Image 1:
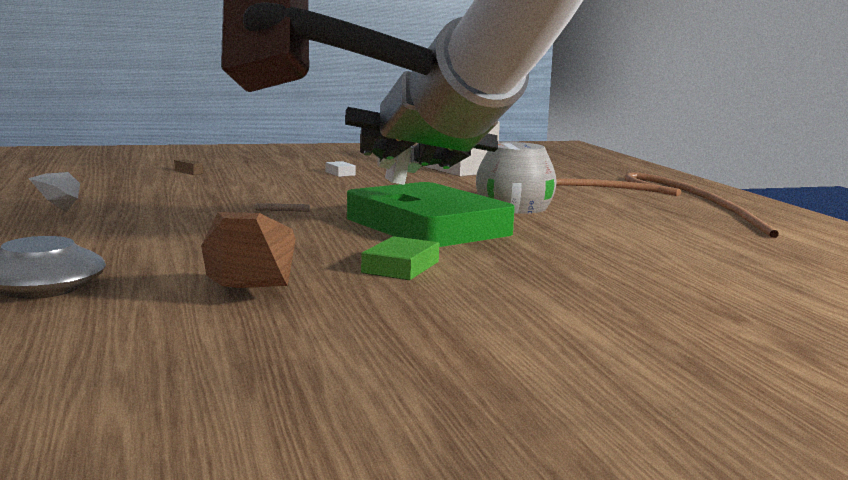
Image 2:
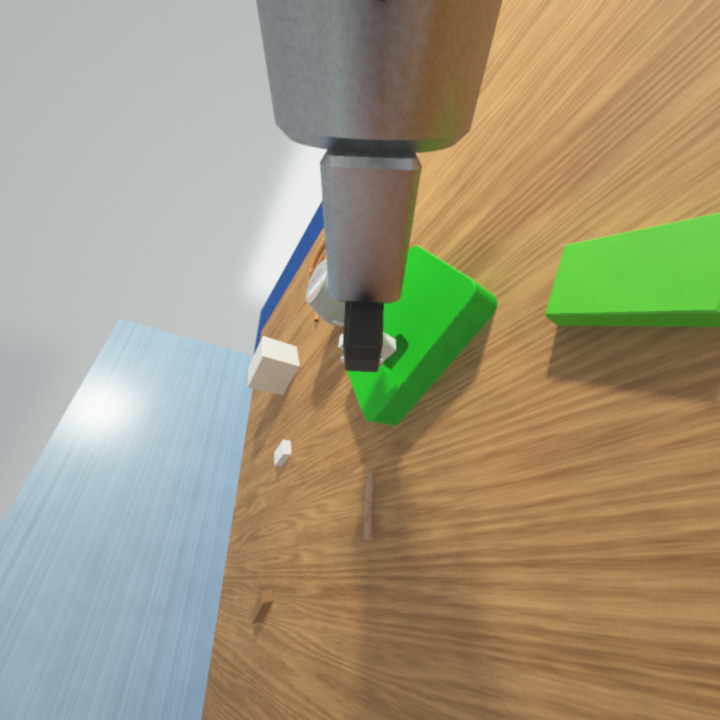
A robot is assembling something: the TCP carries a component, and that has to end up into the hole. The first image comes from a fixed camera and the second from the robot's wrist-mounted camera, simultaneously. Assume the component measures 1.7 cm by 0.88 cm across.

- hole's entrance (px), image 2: (393, 353)

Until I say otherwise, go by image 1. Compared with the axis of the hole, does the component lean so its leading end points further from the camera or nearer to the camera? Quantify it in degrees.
2.4 degrees nearer

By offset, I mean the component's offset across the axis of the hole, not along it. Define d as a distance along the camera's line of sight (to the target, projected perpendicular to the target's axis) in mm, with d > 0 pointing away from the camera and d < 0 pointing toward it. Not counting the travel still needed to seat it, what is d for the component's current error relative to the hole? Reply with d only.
-7.2

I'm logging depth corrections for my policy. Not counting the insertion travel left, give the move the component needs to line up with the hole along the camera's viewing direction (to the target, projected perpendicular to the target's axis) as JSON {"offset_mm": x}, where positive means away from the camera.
{"offset_mm": 7.2}
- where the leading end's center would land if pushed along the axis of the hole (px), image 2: (401, 359)
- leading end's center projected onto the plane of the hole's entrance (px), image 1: (394, 199)
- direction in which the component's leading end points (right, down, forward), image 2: [0.81, 0.42, 0.41]

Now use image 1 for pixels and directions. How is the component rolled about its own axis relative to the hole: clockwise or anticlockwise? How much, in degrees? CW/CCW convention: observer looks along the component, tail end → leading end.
17.8 degrees clockwise
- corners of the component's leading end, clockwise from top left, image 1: (384, 177), (397, 179), (404, 185), (392, 182)
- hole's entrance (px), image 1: (403, 197)
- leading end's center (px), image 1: (394, 181)
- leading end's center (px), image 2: (385, 353)
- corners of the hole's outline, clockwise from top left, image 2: (399, 331), (410, 345), (386, 376), (378, 360)
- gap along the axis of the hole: 12.0 mm
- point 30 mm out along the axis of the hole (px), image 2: (352, 337)

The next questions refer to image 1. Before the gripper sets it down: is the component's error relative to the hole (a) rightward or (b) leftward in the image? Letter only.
b

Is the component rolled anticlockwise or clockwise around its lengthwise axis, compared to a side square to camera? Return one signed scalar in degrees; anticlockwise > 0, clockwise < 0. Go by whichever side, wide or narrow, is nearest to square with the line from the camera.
19.0

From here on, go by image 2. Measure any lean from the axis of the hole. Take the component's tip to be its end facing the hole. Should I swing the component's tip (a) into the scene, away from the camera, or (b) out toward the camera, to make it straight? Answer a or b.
a

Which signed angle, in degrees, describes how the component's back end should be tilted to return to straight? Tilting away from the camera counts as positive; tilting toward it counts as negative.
-7.3°
